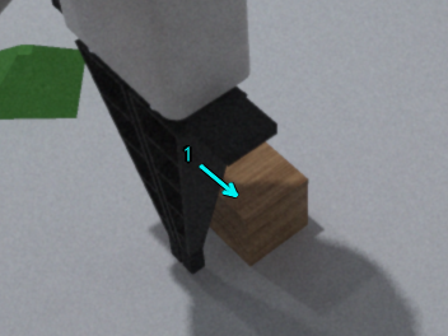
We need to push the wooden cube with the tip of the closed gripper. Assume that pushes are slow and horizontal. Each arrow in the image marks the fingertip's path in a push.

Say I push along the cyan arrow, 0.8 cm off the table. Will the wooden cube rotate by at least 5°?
No
